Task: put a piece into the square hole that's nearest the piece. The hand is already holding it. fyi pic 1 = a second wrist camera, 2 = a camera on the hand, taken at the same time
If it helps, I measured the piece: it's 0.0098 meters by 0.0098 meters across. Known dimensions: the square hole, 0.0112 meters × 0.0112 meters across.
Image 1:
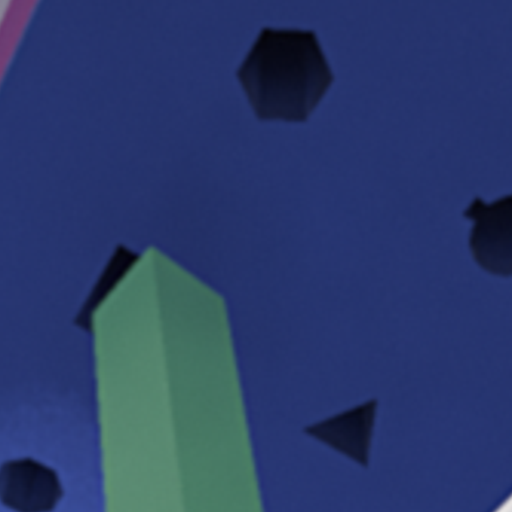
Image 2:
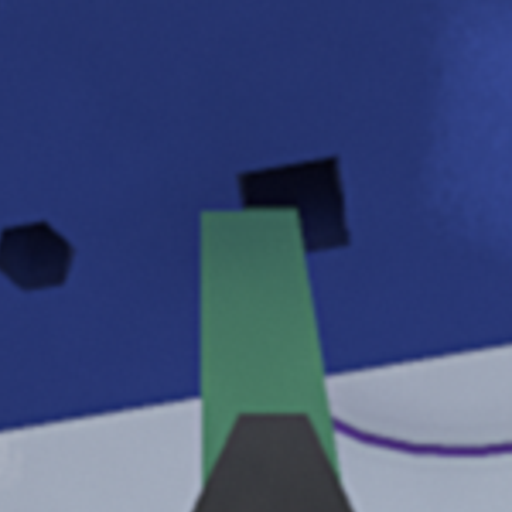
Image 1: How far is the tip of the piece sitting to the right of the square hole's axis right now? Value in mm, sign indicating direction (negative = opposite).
1.9

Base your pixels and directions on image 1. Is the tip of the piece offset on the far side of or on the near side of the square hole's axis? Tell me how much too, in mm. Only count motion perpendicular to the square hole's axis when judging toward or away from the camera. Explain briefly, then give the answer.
Image 1: tip at (157, 303), square hole at (139, 309)
Image 2: tip at (249, 253), square hole at (294, 210)
Let g be the gap along the axis, d the offset away from image 1's camera, and s the offset to the right in image 1
s ≈ 1.9 mm
In image 1 it looks -1.0 mm out along the axis: 0.48 g + 0.88 d - 0.01 s = -1.0
In image 2 it looks 3.6 mm out along the axis: 0.5 g - 0.32 d - 0.81 s = 3.6
Solving: g = 7.1 mm, d = -5.0 mm
Final answer: 5.0 mm to the near side

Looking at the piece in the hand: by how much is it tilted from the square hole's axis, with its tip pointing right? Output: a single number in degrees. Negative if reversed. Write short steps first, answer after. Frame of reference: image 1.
Tip at (157, 303)
30 mm back along its center line: (181, 493)
If it were straight, that would be at (133, 469)
The difference has a component of 52.0 px right
At about 11.17 px/mm, that's 52.0 / 11.17 = 4.7 mm
Its back end leans asin(4.7 / 30) = 9° that way, so its tip points left
Final answer: -9

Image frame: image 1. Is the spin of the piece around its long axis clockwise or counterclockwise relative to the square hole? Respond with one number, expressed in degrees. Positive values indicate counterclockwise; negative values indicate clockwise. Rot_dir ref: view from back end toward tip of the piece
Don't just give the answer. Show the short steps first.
Across its tip, its midline runs from (132, 332) to (184, 273)
Matched to the square hole, that would run from (137, 335) to (179, 270)
So it's rolled about 9° clockwise
Final answer: -9

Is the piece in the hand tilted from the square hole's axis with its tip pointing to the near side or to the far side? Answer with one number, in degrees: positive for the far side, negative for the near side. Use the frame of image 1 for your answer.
-4
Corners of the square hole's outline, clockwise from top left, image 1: (119, 243), (207, 296), (157, 371), (72, 323)
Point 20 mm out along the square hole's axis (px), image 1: (122, 407)
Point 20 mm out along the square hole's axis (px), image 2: (310, 313)
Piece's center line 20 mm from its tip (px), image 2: (256, 334)
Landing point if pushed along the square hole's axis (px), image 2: (246, 219)
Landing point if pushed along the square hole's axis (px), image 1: (162, 271)

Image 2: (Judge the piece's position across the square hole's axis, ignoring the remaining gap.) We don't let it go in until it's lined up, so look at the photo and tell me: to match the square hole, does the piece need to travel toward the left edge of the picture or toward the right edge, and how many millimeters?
Toward the right edge, 5.4 mm

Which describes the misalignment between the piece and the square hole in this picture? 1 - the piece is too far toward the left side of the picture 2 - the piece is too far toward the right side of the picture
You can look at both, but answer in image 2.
1
